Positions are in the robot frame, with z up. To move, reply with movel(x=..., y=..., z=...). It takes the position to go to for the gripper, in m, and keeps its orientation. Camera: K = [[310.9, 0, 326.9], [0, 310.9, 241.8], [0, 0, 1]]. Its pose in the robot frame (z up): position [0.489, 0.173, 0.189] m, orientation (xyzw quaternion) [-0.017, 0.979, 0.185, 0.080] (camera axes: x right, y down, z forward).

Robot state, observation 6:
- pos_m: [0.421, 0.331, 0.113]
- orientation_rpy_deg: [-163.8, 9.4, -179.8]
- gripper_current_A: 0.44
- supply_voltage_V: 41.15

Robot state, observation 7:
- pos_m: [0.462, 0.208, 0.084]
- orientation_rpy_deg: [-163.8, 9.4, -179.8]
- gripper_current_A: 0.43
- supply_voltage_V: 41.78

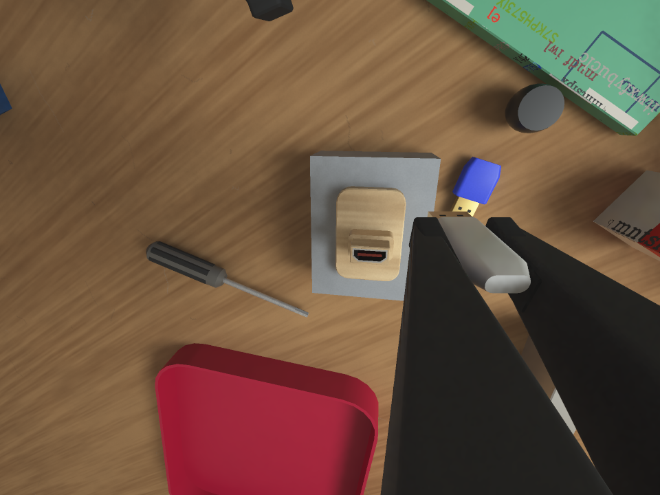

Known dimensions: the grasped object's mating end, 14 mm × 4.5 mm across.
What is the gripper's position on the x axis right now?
0.462 m

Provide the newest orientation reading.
[-163.8, 9.4, -179.8]

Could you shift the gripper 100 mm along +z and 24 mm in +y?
movel(x=0.462, y=0.232, z=0.184)
